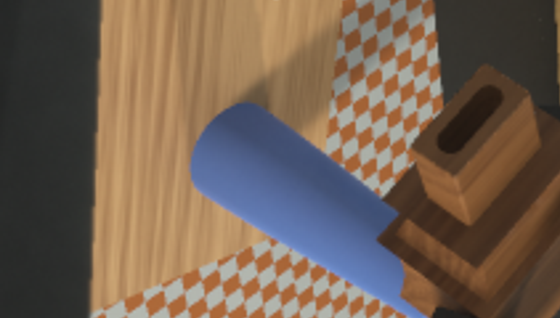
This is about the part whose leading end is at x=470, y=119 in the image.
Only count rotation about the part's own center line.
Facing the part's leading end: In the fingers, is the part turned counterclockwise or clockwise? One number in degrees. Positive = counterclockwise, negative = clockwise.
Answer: -16

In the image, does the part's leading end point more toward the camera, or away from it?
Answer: toward

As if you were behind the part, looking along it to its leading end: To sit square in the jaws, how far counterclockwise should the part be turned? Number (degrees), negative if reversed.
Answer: -16

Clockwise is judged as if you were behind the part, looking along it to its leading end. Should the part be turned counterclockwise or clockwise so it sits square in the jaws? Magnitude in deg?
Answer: clockwise, 16°
